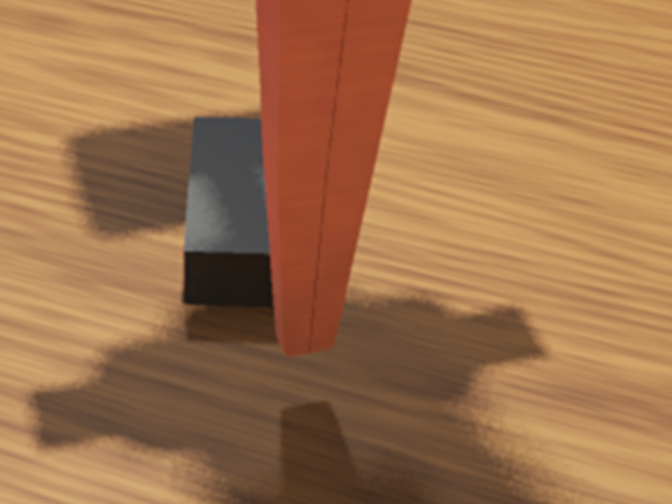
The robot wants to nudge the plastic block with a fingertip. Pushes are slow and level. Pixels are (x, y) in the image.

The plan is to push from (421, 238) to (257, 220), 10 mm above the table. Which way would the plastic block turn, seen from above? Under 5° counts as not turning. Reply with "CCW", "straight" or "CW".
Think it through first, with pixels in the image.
In the image, it goes mostly left.
The center of mass is at (239, 207). Projected to the push's height, it's at (239, 201).
The push's line passes below the center of mass.
Pushing left, below the center of mass, turns it clockwise.
Answer: CW
